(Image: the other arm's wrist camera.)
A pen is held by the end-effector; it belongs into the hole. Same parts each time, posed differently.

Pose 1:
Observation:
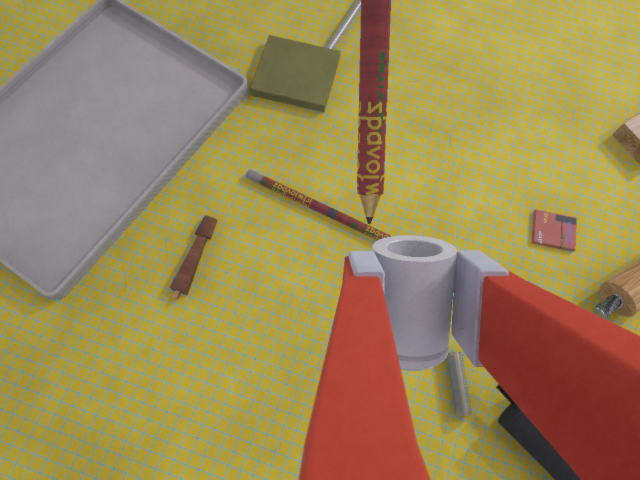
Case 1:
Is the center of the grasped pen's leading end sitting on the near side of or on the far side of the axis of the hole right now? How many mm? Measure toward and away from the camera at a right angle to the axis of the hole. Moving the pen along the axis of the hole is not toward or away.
far side, 0.1 mm
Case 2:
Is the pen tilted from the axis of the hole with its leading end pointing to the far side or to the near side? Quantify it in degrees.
0°
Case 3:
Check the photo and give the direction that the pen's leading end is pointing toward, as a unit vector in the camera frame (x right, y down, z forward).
[0.00, 0.95, 0.30]

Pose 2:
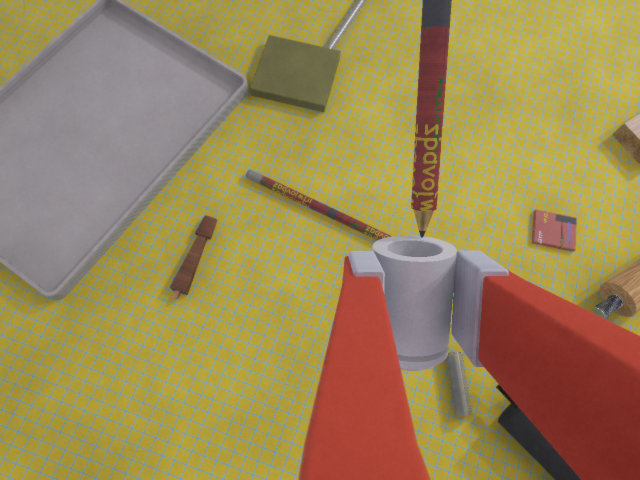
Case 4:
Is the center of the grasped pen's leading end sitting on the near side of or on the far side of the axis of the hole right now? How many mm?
far side, 9.6 mm
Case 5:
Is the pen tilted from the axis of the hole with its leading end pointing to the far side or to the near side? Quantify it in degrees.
0°
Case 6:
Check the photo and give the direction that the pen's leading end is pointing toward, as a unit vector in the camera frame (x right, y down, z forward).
[0.00, 0.95, 0.30]
